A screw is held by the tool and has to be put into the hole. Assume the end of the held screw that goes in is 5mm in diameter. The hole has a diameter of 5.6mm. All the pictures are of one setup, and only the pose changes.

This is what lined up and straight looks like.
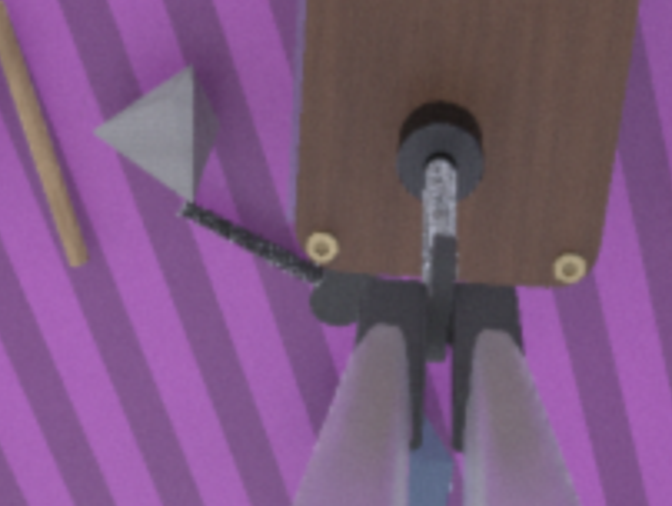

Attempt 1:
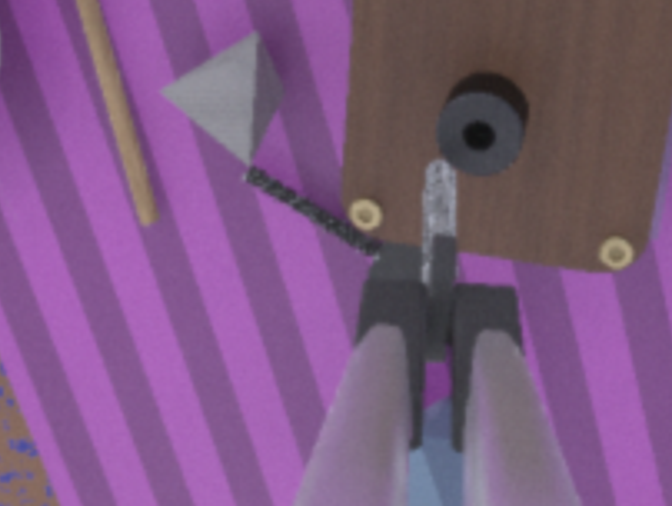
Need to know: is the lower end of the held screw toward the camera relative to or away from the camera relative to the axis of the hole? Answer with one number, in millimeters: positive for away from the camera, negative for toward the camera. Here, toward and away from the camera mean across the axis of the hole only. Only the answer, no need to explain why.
7.4
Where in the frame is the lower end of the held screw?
x=440, y=173
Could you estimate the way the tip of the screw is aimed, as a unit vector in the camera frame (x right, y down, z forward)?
[0.01, -0.33, 0.94]
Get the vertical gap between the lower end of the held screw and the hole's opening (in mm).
3.0 mm

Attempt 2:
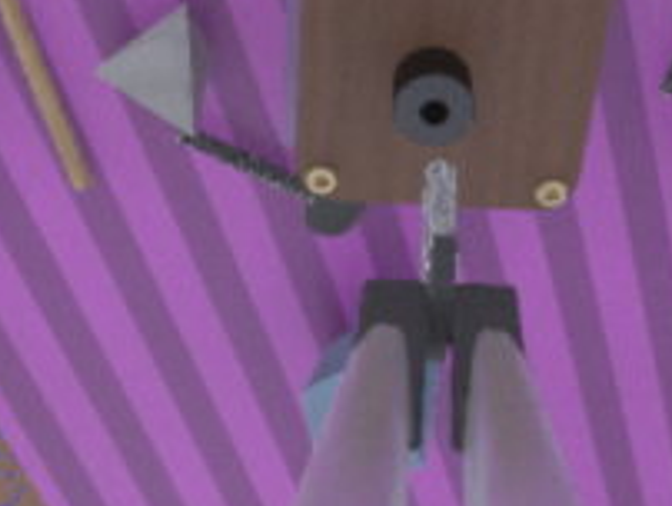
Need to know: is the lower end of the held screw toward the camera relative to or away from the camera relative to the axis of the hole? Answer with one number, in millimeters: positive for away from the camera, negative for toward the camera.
1.5
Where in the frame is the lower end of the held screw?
x=440, y=173
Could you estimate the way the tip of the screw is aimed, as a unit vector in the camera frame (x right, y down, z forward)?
[0.01, -0.33, 0.94]
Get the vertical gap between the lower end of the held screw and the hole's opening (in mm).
17.6 mm
